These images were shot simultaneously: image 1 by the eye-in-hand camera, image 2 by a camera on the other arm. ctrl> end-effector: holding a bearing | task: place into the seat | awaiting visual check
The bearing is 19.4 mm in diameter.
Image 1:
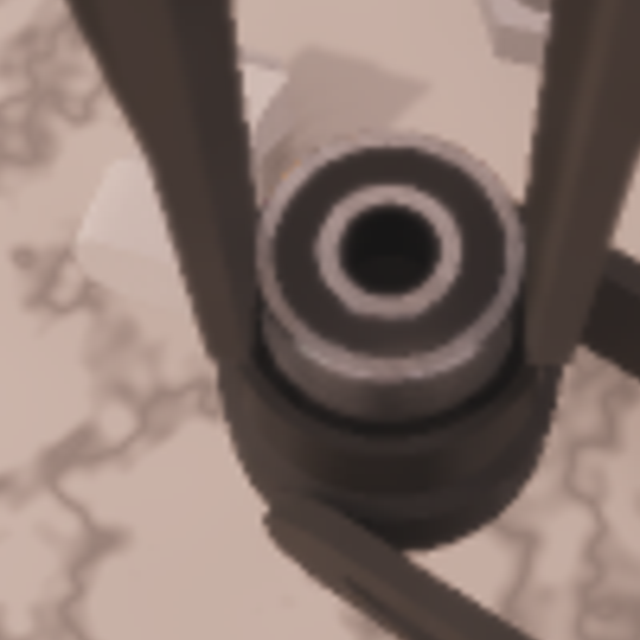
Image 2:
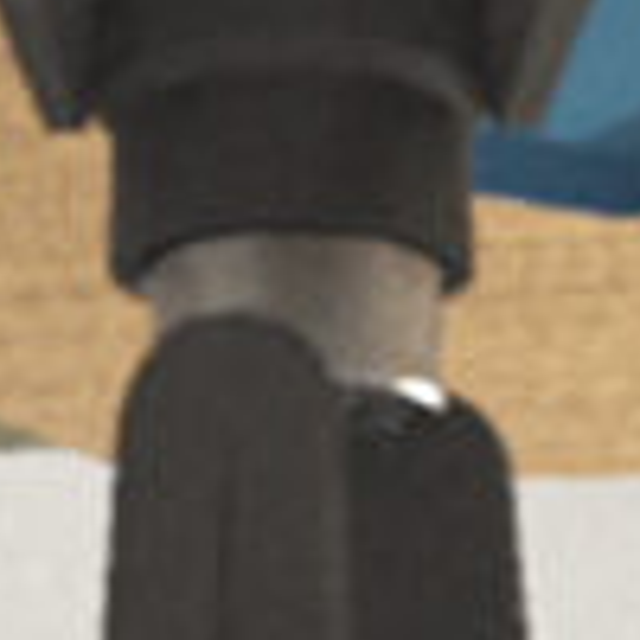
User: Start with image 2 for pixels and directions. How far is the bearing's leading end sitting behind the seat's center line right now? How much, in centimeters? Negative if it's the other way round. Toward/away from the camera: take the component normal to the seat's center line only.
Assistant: 0.0
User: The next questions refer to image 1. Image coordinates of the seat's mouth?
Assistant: [388, 296]
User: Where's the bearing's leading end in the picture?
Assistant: [388, 300]
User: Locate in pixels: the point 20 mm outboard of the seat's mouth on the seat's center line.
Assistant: [389, 175]
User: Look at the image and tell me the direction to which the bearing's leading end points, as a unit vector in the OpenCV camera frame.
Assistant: [0.08, 0.37, 0.93]
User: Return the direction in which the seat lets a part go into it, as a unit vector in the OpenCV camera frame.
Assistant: [0.08, 0.38, 0.92]
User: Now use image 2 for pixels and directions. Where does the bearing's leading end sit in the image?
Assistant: [293, 277]
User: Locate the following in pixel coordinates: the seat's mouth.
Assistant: [289, 276]
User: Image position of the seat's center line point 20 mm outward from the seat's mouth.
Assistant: [291, 577]
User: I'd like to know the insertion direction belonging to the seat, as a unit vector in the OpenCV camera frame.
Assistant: [0.03, -0.92, 0.38]
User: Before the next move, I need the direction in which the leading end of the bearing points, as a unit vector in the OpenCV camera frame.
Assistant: [0.03, -0.92, 0.39]
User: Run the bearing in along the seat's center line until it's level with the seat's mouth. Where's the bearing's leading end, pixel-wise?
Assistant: [293, 275]
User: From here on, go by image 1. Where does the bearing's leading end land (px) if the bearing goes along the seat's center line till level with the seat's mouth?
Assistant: [388, 300]
